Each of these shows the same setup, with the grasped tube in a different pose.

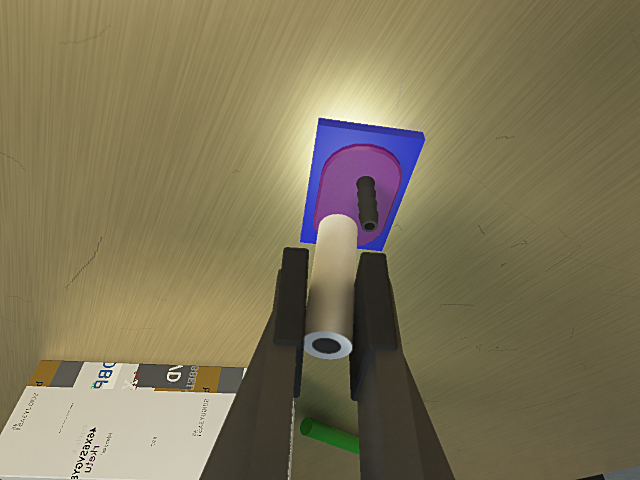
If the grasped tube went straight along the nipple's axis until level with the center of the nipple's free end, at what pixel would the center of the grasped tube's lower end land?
[338, 226]

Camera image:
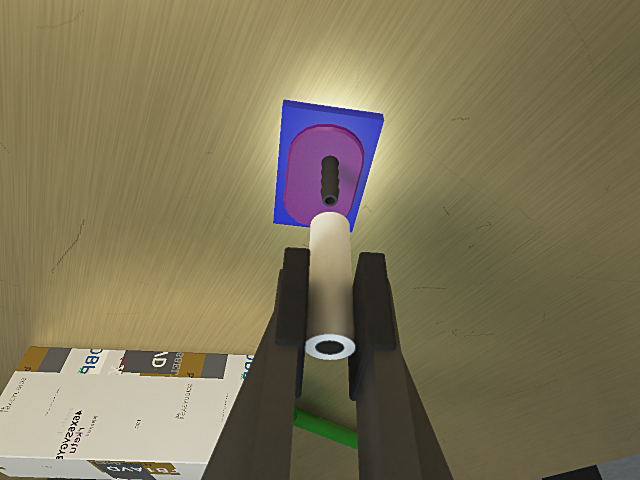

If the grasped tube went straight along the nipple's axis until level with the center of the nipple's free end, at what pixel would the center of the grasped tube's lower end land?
[330, 200]

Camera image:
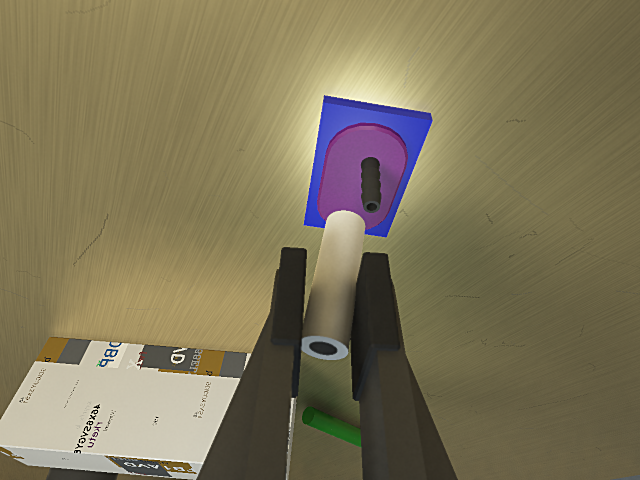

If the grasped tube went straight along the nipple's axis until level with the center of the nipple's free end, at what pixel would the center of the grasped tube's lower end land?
[346, 215]

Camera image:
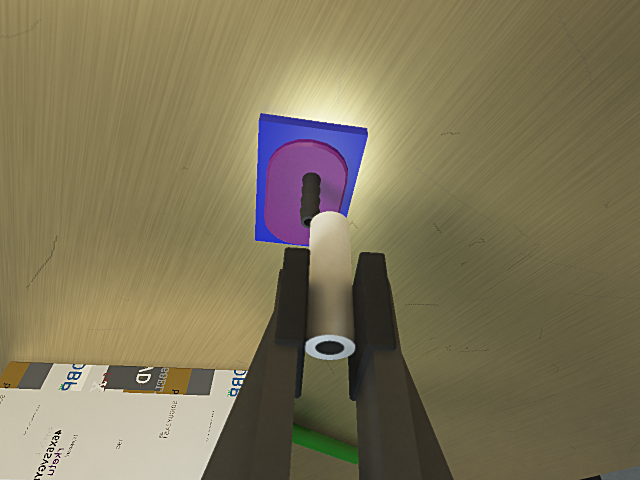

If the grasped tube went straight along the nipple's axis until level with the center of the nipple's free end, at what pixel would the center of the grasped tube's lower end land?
[329, 224]
